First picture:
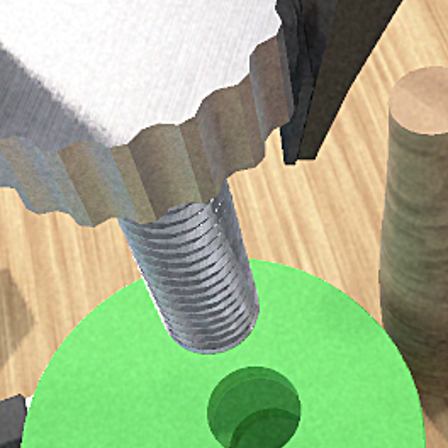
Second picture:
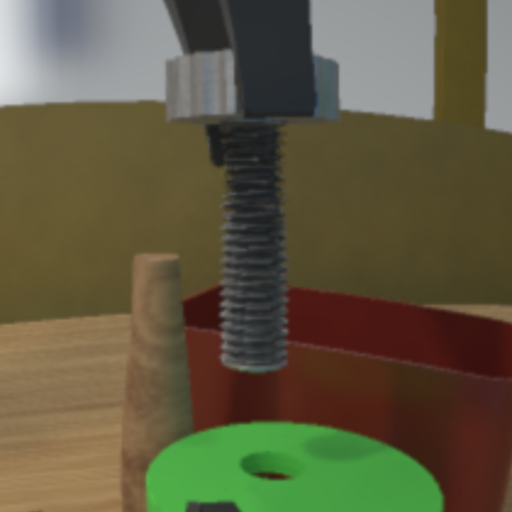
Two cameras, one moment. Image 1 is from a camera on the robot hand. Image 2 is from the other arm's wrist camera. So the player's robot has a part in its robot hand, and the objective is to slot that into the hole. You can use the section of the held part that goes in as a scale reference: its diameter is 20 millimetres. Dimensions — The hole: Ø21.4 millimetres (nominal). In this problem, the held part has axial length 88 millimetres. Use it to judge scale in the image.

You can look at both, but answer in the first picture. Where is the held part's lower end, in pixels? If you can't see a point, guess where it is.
[211, 312]

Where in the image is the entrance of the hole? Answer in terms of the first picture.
[253, 410]

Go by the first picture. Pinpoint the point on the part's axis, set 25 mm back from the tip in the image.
[189, 249]

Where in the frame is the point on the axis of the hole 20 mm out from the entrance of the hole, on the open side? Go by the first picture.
[237, 376]

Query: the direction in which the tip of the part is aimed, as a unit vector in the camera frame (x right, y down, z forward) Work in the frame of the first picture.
[0.24, 0.54, 0.81]

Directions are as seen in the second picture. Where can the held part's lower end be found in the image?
[254, 363]

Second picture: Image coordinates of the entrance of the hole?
[272, 465]

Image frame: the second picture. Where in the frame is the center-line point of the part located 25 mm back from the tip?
[254, 280]

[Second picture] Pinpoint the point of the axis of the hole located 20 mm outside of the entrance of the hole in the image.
[276, 406]

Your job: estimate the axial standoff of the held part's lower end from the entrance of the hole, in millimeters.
34.7

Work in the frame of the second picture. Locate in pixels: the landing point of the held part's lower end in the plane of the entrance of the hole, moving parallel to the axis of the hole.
[248, 469]

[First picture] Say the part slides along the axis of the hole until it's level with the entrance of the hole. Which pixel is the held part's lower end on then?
[241, 377]

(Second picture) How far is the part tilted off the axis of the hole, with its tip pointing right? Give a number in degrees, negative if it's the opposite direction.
2

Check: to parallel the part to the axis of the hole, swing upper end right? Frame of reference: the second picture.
yes

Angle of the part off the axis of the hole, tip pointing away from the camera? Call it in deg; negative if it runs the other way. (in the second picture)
-2

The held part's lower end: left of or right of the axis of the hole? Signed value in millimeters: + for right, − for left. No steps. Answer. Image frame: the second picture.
-7.5

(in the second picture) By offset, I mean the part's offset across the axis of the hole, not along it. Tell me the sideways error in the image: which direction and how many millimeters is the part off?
Left, 7.5 mm

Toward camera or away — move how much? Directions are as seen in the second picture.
4.0 mm away from the camera.
